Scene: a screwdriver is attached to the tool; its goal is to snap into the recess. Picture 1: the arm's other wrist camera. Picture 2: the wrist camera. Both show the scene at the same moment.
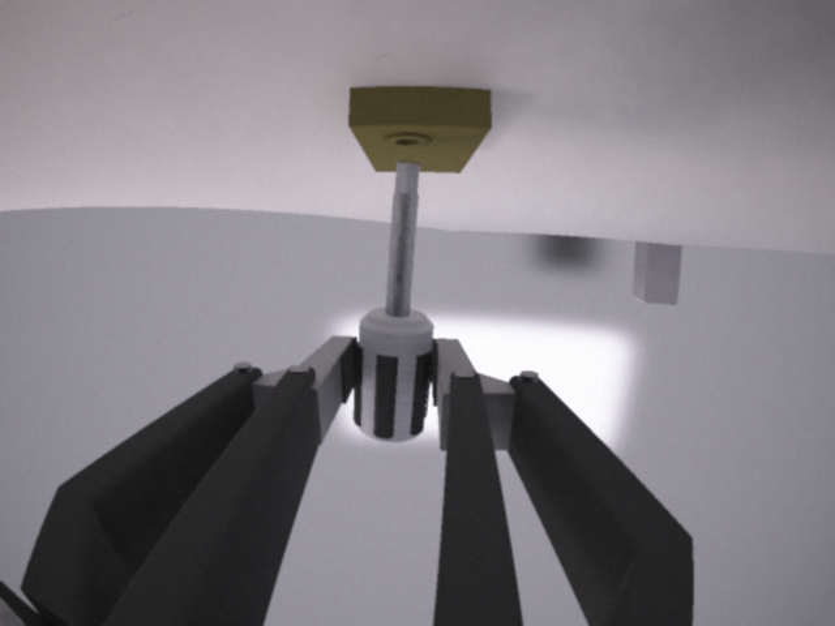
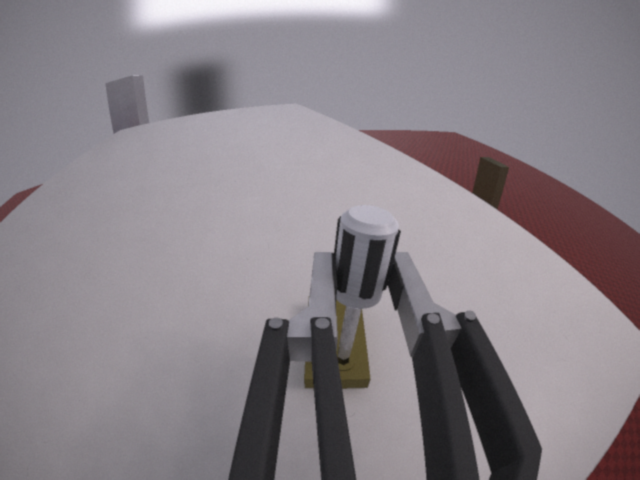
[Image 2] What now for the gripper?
Swing the screwdriver's tail end 3° left and 4° towards the camera, pivoting on its tip. Shift the screwdriver 1 mm away from the camera. Then guide it straight in.
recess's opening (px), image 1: (407, 142)
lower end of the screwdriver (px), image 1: (408, 162)
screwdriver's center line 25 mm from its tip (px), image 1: (402, 242)
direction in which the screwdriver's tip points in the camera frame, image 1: [0.07, -0.96, -0.25]
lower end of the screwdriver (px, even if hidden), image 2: (343, 354)
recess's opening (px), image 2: (343, 359)
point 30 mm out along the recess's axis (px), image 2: (347, 330)
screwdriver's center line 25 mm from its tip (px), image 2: (349, 327)
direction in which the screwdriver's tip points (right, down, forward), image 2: [-0.06, 0.86, 0.50]
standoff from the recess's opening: 7 mm
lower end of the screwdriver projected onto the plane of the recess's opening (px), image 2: (342, 360)
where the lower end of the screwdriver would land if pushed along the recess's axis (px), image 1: (408, 142)
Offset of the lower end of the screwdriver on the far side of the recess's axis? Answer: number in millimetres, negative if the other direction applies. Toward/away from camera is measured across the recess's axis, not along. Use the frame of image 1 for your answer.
-1
